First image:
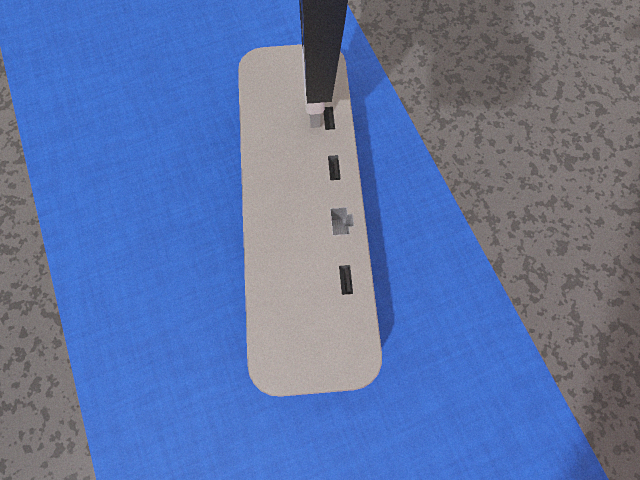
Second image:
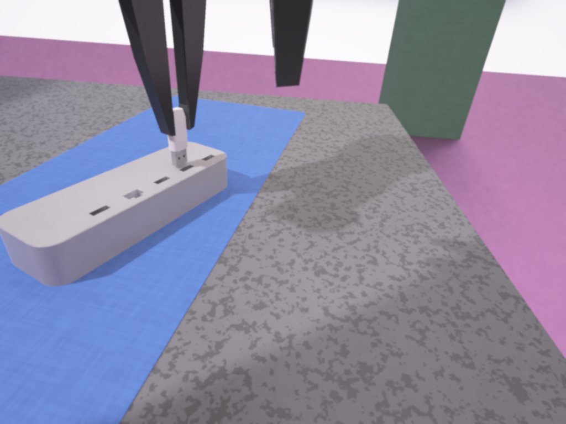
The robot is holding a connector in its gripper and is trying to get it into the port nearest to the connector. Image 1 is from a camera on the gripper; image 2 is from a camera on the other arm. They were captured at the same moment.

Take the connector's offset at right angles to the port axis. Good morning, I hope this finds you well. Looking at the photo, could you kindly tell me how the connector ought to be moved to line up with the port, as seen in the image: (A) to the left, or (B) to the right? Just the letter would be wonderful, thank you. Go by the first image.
B
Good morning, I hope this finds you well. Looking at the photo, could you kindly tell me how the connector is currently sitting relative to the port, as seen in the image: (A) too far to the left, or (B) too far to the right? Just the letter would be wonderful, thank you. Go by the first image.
A
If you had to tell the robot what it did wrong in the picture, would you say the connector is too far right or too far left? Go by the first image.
I'd say it's too far left.
